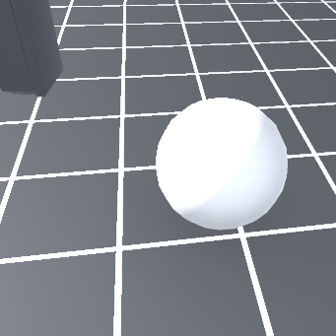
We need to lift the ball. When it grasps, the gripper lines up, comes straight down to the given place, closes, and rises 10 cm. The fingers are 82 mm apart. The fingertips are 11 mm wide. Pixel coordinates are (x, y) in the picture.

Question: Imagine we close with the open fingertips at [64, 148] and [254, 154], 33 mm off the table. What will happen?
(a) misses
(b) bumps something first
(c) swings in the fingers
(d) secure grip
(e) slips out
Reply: b
